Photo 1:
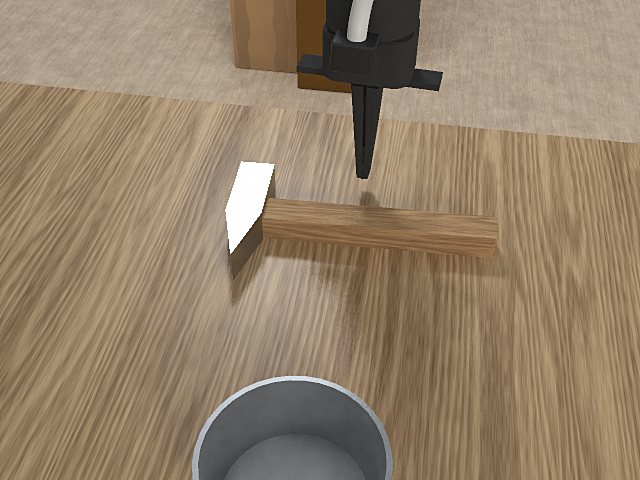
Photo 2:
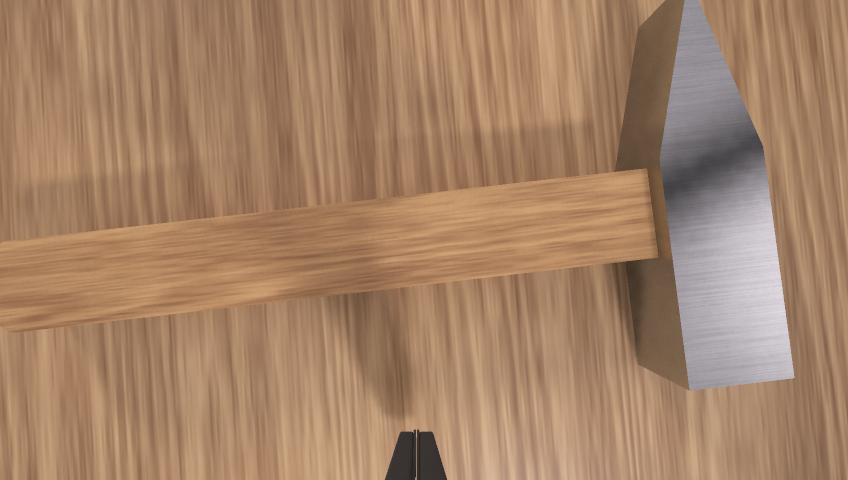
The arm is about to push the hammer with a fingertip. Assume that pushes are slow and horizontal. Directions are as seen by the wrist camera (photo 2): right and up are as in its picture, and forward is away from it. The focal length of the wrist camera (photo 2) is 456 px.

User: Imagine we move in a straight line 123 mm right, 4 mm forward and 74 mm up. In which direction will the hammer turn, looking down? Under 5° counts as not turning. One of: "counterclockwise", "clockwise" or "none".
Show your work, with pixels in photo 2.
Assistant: The push goes from (416, 454) to (792, 221).
In photo 2, it goes mostly right.
The center of mass is at (653, 225).
The push's line passes below the center of mass.
Pushing right, below the center of mass, turns it counterclockwise.
Answer: counterclockwise

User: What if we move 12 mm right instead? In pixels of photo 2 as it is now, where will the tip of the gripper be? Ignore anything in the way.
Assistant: (454, 454)

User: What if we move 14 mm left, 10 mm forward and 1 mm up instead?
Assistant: (376, 437)
